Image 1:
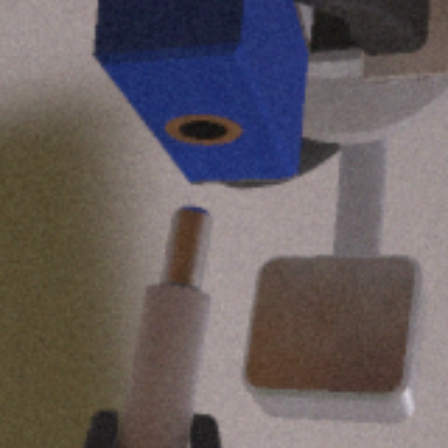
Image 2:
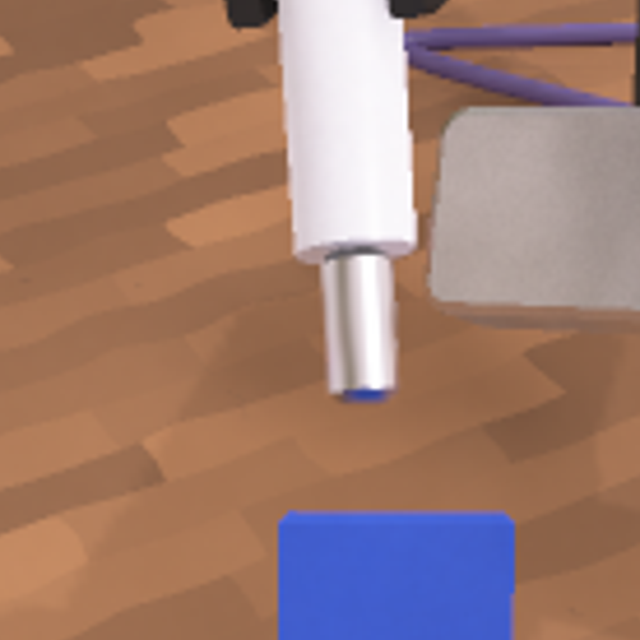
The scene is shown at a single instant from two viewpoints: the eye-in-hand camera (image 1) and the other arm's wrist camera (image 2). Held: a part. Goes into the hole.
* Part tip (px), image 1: [193, 210]
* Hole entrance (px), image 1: [203, 130]
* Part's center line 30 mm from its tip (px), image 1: [153, 436]
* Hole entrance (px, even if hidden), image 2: [389, 515]
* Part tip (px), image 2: [365, 403]
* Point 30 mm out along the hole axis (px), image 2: [395, 117]
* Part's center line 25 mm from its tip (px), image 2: [342, 52]
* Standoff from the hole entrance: 8 mm
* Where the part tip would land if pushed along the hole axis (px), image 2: [363, 514]
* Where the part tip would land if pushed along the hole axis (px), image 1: [199, 148]
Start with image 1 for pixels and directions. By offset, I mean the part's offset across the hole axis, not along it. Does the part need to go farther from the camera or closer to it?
Closer to the camera, by 6 mm.
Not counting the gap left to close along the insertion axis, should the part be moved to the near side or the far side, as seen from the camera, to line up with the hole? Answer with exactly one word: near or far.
near
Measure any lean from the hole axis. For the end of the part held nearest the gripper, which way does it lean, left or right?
left
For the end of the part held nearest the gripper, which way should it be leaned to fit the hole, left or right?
right
